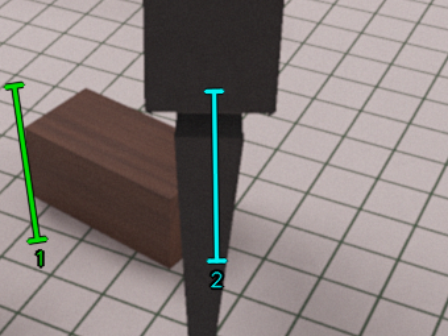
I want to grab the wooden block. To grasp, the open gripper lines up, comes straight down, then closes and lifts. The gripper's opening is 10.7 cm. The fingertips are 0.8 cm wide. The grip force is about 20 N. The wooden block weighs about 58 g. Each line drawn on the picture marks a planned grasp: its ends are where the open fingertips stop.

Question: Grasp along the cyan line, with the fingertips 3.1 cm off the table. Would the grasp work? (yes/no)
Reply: no
